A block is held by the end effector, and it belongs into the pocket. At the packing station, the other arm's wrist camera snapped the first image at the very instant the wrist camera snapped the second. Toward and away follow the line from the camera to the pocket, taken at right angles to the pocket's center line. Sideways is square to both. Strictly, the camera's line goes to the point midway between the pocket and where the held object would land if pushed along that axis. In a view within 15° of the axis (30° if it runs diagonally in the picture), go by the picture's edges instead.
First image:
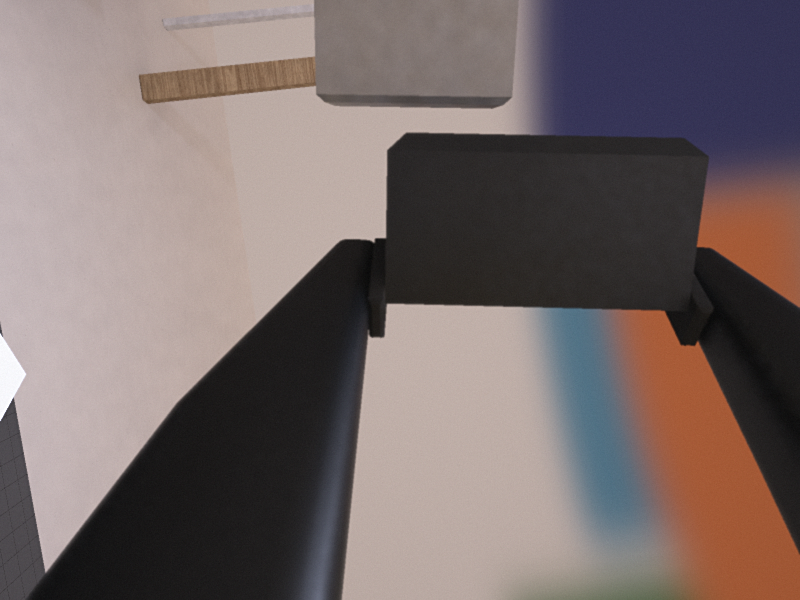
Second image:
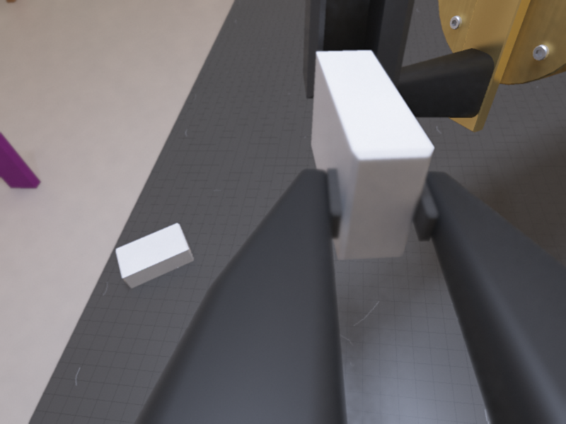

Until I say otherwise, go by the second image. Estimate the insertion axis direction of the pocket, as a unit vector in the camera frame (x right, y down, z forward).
[-0.02, -0.66, 0.75]
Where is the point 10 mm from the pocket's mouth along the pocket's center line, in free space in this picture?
(359, 39)
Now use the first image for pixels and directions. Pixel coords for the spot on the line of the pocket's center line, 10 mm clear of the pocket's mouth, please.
(539, 67)
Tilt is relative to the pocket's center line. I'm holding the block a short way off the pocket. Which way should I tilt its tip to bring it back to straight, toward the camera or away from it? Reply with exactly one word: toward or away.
toward
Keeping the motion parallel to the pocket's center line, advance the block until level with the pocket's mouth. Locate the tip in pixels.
(412, 138)
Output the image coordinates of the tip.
(413, 105)
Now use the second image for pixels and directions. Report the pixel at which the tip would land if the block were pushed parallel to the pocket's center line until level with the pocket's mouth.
(336, 92)
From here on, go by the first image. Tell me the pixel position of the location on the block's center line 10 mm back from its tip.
(415, 32)
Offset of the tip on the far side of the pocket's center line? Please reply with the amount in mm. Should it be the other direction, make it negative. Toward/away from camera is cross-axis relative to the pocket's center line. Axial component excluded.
1
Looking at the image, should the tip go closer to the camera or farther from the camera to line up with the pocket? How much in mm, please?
1 mm closer
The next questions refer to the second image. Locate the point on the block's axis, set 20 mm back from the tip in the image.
(352, 138)
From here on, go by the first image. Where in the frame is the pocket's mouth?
(534, 140)
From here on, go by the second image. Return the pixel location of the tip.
(338, 99)
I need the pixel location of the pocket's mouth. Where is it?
(353, 25)
